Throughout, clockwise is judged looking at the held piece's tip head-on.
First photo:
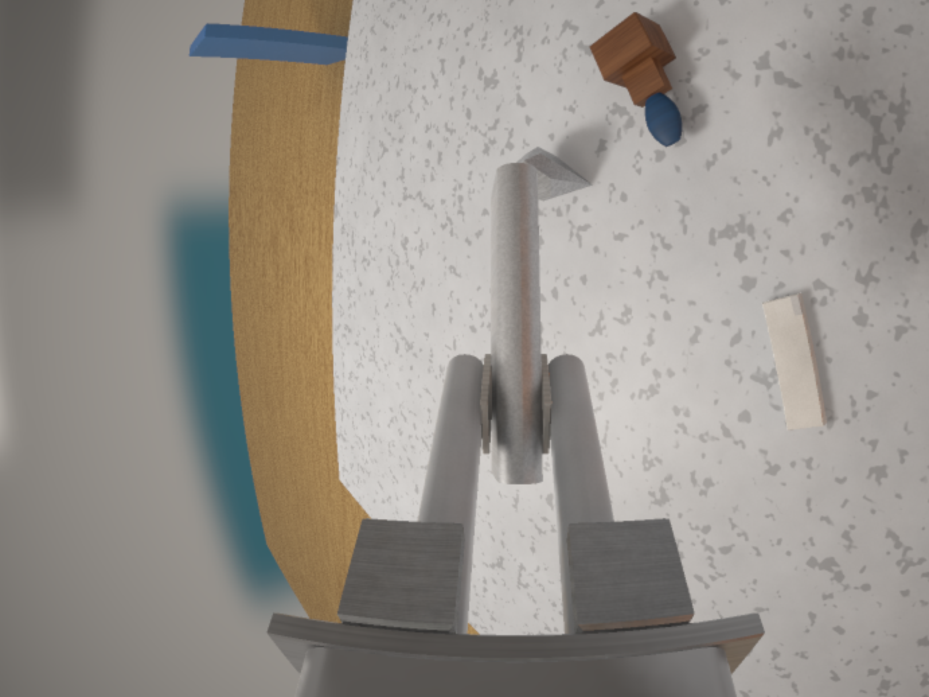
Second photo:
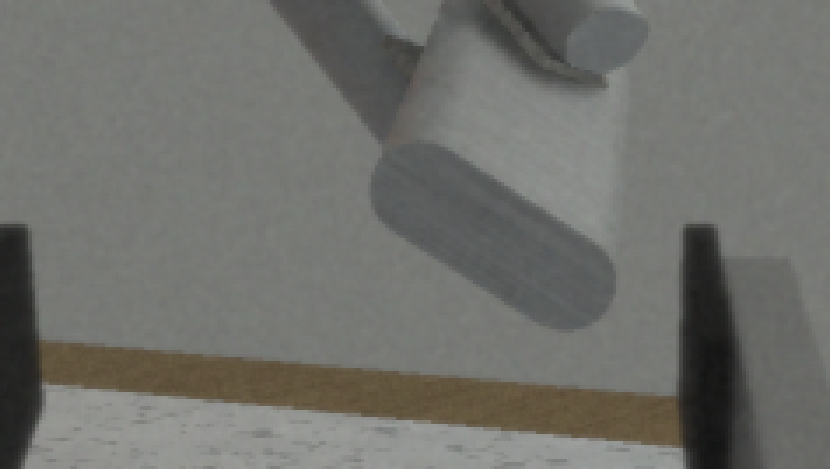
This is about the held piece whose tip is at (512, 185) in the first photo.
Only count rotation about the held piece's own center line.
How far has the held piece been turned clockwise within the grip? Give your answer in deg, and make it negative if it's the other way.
-7.3
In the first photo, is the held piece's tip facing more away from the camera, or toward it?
Away
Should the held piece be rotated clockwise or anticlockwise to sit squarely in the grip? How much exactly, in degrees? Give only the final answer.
Clockwise, 7.3 degrees
